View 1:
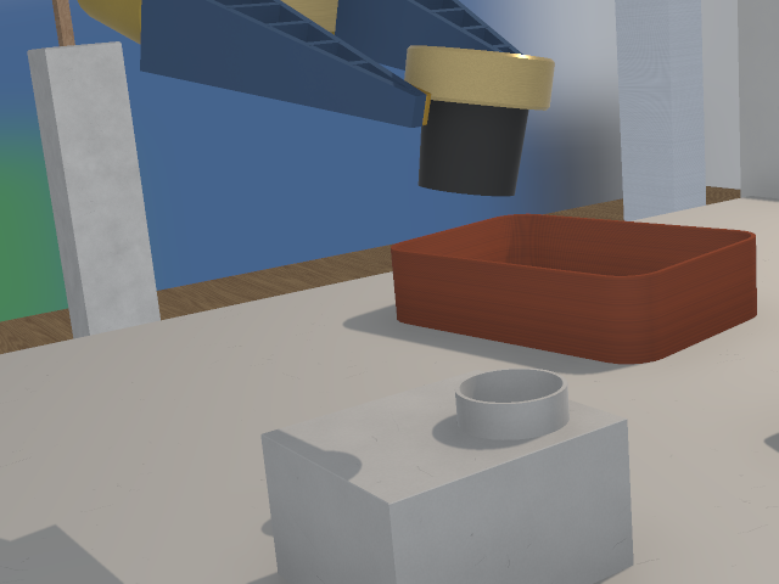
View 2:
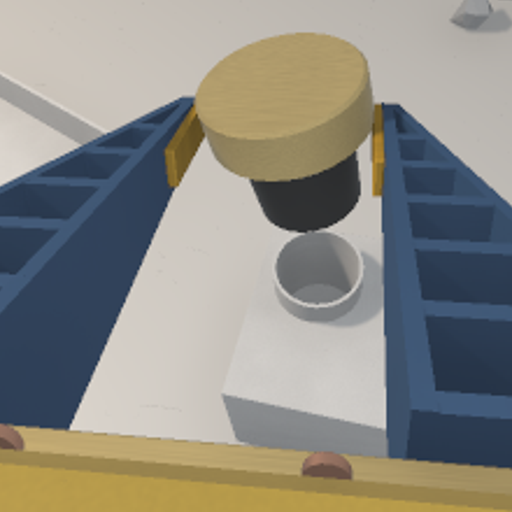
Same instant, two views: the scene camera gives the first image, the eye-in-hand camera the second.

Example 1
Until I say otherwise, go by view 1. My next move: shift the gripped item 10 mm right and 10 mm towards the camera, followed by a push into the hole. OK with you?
Not yet. Swing the gripped item's upper end 10° left and 3° towards the camera, pivoting on its lower end. Then make that move, and guide it straight in.
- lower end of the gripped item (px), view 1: (466, 189)
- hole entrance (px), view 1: (510, 385)
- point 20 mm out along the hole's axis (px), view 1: (506, 325)
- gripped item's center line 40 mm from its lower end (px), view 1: (480, 61)
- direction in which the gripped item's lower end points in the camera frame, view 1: [-0.10, 0.98, 0.19]
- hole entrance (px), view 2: (317, 266)
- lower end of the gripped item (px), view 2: (310, 193)
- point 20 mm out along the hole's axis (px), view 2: (316, 236)
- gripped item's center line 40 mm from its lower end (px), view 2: (281, 86)
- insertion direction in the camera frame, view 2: [0.04, 0.70, 0.72]
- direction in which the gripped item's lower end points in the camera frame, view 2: [0.20, 0.75, 0.63]
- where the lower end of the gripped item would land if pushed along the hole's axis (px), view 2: (314, 297)
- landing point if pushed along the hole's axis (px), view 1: (480, 377)
